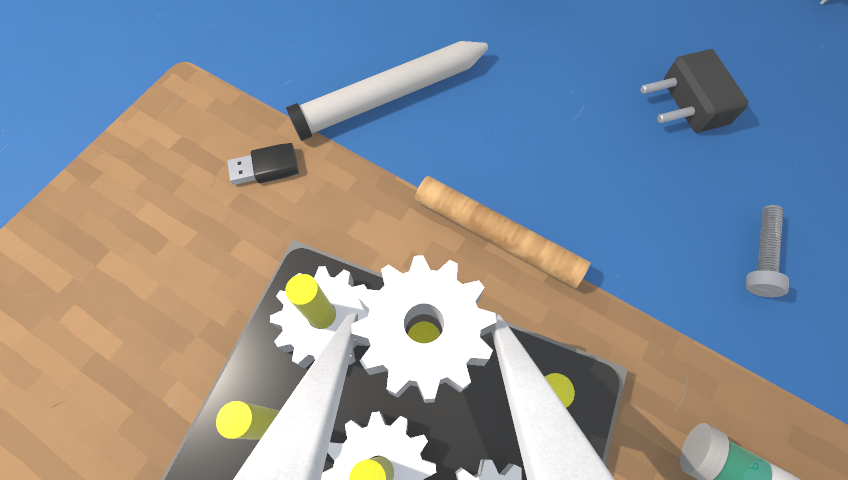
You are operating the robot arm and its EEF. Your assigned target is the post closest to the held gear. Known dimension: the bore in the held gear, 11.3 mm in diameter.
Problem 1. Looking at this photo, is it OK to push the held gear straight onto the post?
Yes. It's lined up and straight, so slide it straight on.
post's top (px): (424, 337)
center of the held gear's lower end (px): (424, 332)
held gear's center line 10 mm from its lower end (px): (423, 324)
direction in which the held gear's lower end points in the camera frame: [0.00, 0.39, 0.92]
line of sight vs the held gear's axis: 12°
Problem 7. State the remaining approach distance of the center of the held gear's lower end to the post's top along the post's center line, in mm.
Can't tell exactly from nearly end-on: roughly 0 to 16 mm. A look from the side would settle it.
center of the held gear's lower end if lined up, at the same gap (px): (424, 333)
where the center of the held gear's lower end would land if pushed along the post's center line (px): (424, 336)
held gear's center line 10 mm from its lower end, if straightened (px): (424, 324)
